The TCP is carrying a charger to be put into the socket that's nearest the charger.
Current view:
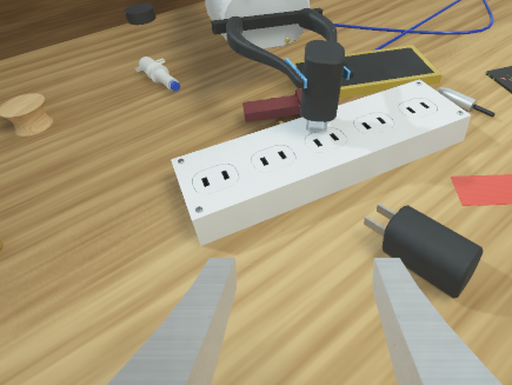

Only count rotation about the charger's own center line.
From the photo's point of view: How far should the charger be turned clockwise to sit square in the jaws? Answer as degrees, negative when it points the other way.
-28

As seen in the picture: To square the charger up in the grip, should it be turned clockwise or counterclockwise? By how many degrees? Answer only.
counterclockwise, 28 deg

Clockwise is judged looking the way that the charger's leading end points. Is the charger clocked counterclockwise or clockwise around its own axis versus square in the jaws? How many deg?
clockwise, 28 deg

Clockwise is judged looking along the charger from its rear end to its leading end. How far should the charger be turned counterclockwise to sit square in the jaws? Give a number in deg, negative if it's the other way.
28
